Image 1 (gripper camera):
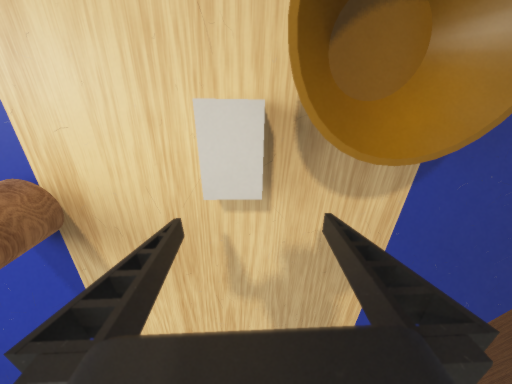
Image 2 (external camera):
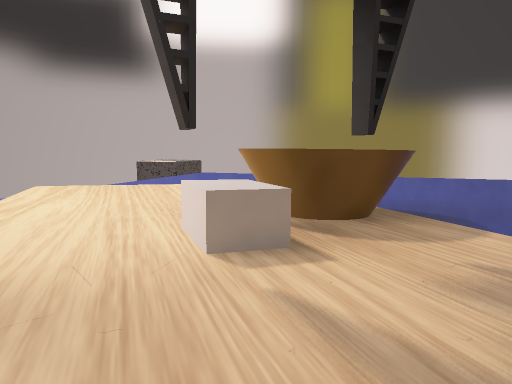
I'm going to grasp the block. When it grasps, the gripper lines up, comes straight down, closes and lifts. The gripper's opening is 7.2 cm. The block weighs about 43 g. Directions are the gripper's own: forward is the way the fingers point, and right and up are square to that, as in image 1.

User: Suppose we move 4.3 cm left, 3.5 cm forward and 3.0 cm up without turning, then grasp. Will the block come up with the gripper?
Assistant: No

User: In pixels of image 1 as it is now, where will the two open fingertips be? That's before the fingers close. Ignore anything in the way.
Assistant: [120, 153] and [239, 150]

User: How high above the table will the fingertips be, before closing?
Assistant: 1.2 cm

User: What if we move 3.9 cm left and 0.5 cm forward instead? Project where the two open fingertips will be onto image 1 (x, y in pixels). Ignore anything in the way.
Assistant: [110, 224] and [247, 220]

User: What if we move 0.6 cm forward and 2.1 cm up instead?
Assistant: [178, 185] and [324, 180]
